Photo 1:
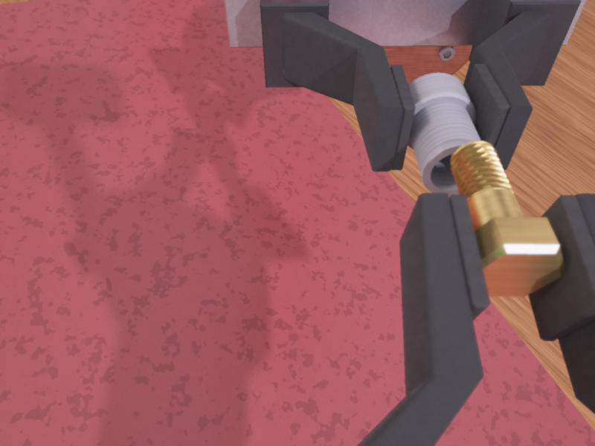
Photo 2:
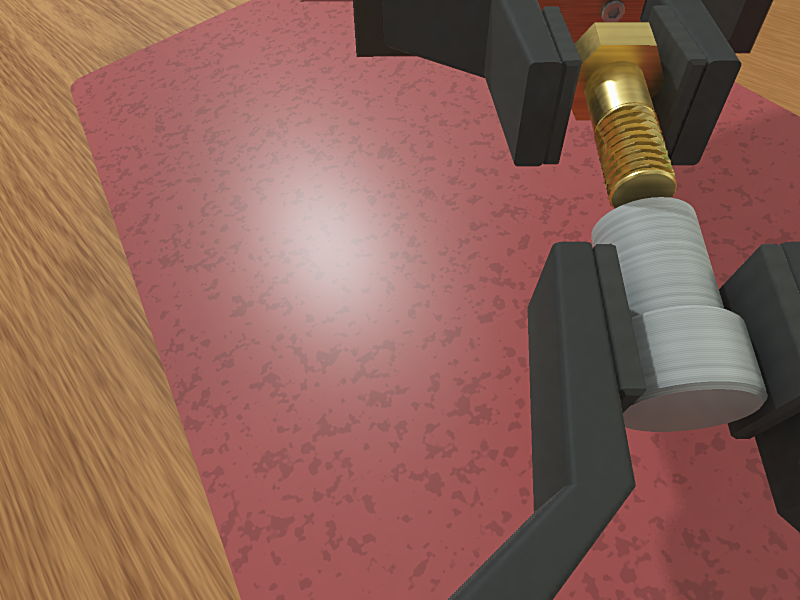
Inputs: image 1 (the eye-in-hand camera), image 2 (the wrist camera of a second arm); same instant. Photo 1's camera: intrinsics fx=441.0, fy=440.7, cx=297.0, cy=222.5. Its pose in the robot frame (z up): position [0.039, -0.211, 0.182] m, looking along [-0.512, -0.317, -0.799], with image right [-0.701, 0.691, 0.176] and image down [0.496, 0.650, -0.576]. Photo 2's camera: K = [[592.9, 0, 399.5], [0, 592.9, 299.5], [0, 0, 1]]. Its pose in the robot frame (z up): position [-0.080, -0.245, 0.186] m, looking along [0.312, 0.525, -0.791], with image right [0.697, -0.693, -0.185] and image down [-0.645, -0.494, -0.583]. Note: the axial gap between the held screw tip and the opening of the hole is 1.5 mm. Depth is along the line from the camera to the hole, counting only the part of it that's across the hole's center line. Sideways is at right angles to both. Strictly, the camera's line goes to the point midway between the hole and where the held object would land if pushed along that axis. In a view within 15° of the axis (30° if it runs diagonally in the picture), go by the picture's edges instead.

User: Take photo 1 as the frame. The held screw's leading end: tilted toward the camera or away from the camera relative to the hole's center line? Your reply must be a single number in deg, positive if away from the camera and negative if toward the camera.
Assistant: -1.9
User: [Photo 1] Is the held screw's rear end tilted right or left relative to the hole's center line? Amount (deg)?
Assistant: left, 1.9°
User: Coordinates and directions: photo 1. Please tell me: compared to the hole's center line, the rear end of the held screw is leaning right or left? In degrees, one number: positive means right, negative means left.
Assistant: -1.9
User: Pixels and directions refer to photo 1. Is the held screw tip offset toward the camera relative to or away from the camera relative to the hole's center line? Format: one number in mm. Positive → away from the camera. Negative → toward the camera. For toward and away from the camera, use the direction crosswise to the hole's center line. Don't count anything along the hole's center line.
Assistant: -3
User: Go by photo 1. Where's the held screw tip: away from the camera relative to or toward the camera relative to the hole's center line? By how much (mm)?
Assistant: toward, 3 mm
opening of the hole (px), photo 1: (455, 172)
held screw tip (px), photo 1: (472, 157)
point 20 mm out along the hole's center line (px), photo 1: (486, 255)
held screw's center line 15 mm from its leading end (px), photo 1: (495, 220)
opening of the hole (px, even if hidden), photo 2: (642, 228)
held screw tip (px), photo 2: (643, 194)
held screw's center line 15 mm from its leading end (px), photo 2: (620, 109)
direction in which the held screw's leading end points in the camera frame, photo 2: [-0.01, 0.85, -0.52]
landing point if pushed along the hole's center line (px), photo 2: (645, 204)
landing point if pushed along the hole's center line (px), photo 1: (470, 151)
